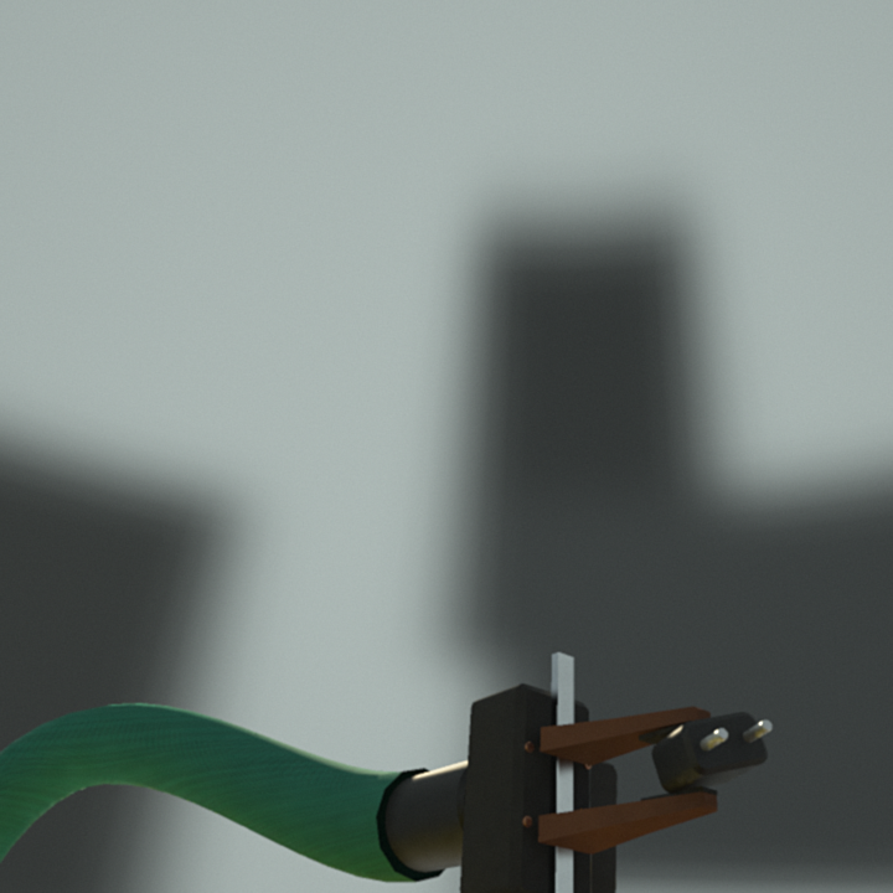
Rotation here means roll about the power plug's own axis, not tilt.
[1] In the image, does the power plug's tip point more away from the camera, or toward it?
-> Toward

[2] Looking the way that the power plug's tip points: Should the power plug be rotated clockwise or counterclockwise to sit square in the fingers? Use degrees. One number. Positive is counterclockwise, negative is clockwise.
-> +17

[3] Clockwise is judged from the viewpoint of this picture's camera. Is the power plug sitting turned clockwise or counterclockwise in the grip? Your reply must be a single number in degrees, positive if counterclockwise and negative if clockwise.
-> +17

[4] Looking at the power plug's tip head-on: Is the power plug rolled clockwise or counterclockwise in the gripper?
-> Counterclockwise
